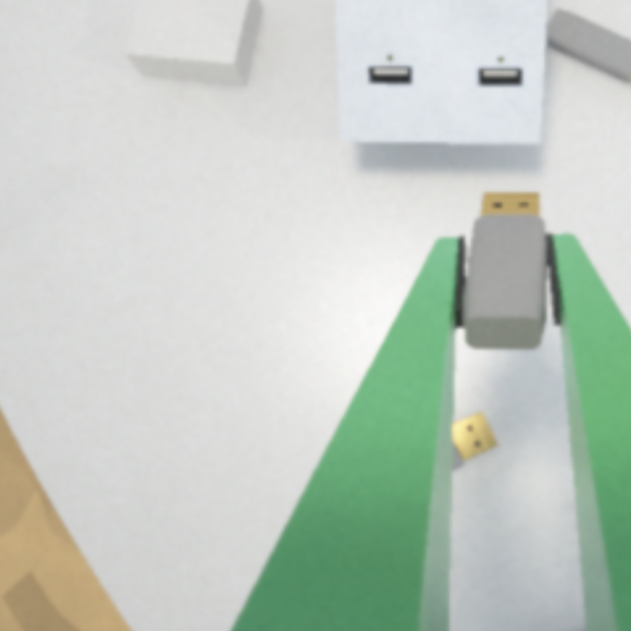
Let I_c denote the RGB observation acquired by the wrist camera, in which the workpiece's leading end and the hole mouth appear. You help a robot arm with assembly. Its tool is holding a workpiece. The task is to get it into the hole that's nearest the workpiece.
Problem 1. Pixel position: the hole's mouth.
(500, 76)

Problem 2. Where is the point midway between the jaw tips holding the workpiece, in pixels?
(505, 242)

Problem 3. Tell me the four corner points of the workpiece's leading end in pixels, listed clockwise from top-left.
(482, 191), (540, 191), (540, 210), (483, 210)

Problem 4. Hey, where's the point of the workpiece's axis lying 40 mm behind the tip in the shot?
(504, 313)

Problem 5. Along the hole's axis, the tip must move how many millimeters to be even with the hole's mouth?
78.7 mm

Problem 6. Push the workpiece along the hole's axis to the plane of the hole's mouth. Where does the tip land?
(498, 74)

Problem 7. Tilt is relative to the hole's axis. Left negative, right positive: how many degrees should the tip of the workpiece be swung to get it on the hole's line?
-5°

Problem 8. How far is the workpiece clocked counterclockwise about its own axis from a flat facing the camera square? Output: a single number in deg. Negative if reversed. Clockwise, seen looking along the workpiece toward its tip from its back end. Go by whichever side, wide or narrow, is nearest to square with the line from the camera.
4
